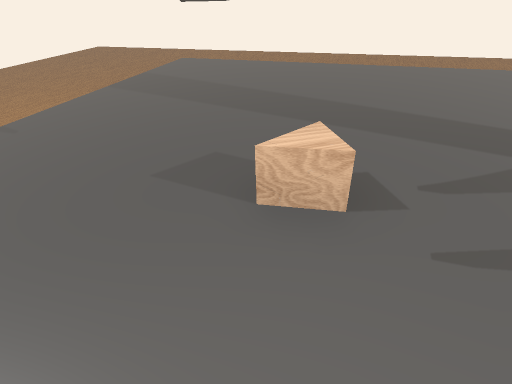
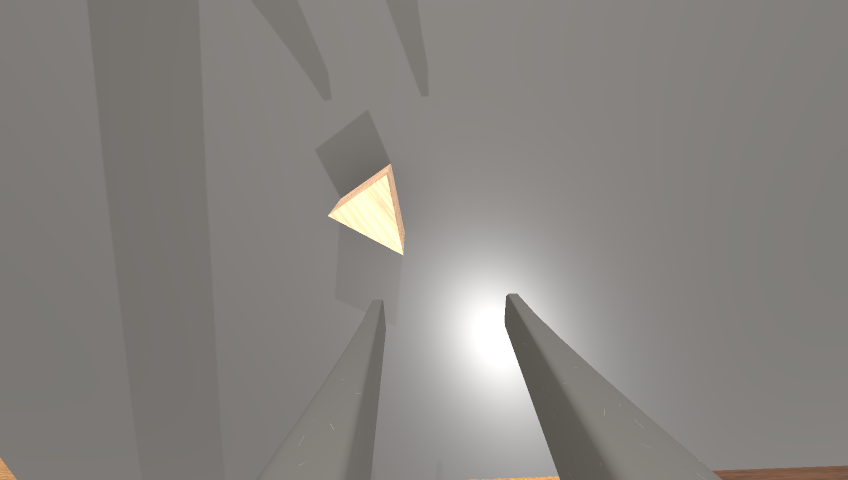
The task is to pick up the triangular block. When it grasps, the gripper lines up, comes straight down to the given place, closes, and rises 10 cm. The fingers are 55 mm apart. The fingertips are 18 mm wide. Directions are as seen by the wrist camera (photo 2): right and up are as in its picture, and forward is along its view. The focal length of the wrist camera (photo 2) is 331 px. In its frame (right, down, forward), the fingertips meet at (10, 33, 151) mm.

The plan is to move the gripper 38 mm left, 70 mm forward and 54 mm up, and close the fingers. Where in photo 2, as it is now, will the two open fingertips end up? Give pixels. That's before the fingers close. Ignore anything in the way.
(340, 209) and (423, 205)

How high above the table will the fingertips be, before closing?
23 mm

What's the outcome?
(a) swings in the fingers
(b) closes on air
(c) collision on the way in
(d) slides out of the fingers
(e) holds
c

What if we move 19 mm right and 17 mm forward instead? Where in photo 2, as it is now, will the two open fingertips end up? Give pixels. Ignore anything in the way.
(426, 306) and (534, 301)

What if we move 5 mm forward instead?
(385, 312) and (502, 306)

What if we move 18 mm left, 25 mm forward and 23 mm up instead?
(356, 259) and (459, 255)

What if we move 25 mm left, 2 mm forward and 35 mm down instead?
(330, 389) and (449, 384)

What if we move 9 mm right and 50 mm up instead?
(404, 204) and (524, 199)

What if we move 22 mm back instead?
(377, 327) and (519, 320)

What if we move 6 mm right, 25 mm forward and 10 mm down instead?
(401, 323) and (505, 318)

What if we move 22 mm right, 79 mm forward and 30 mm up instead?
(430, 245) and (509, 242)
